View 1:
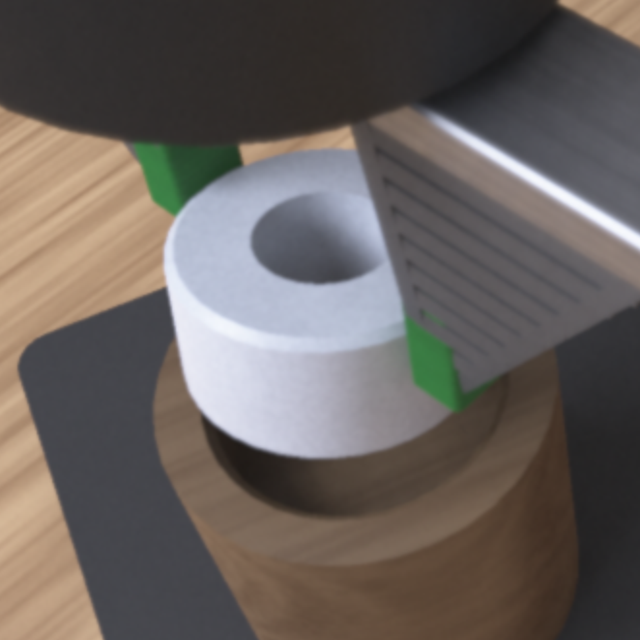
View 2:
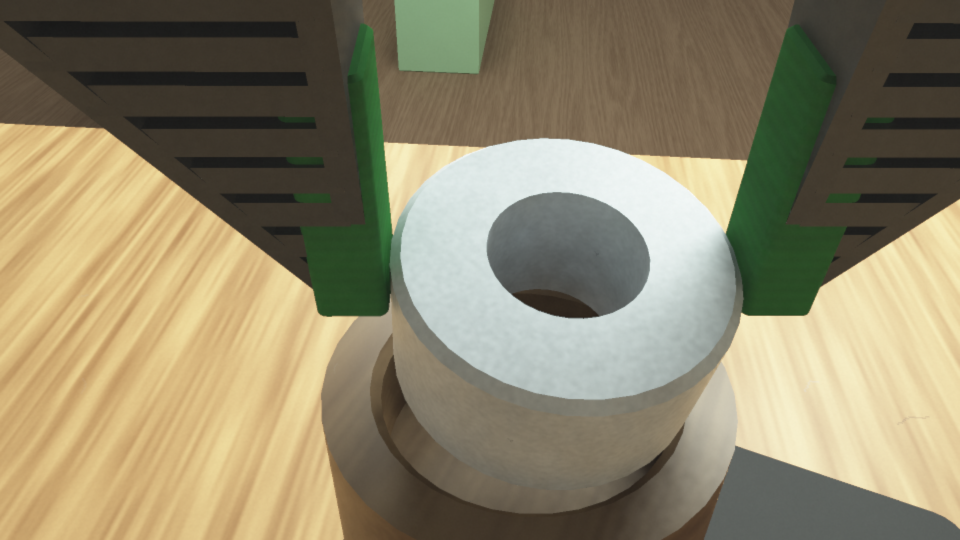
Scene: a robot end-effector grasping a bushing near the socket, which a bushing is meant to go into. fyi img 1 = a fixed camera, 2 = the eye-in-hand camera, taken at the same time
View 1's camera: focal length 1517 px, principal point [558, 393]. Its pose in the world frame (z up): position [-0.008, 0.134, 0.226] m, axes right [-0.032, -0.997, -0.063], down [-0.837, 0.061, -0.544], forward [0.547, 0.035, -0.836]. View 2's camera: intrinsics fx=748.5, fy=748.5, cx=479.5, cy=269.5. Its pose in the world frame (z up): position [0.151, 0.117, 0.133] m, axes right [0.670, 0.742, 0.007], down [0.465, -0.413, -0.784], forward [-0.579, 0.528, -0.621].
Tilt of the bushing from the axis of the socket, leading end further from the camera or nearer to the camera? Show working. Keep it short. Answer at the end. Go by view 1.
If it were straight, the bushing would be seen about 37° from end-on
It's seen about 47° from end-on
Its back end leans 47 - 37 = 10° further from the camera, so its leading end points nearer to the camera
Answer: nearer

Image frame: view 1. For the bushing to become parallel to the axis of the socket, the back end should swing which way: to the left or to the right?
left

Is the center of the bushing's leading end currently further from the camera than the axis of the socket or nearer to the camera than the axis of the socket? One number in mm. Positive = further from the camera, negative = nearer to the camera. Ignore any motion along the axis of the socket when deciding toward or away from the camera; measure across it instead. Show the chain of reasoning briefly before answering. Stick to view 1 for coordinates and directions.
View 1: leading end at [334, 348], socket at [355, 382]
View 2: leading end at [545, 344], socket at [527, 380]
Let g be the gap along the axis, d the offset away from view 1's camera, and s the offset to the right in view 1
s ≈ -1.2 mm
In view 1 it looks 5.0 mm out along the axis: 0.58 g + 0.82 d = 5.0
In view 2 it looks 4.6 mm out along the axis: 0.69 g - 0.31 d - 0.66 s = 4.6
Solving: g = 6.3 mm, d = 1.7 mm
Answer: +1.7
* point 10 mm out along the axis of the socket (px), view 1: [341, 339]
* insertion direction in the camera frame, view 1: [0.06, 0.54, 0.84]
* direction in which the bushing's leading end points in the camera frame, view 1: [-0.04, 0.71, 0.70]
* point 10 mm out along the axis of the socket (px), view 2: [530, 324]
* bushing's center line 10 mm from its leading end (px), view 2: [556, 298]
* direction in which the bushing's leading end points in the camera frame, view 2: [-0.07, 0.62, 0.78]
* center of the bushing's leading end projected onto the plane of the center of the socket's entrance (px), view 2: [542, 379]
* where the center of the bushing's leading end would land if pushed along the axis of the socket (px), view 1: [343, 375]
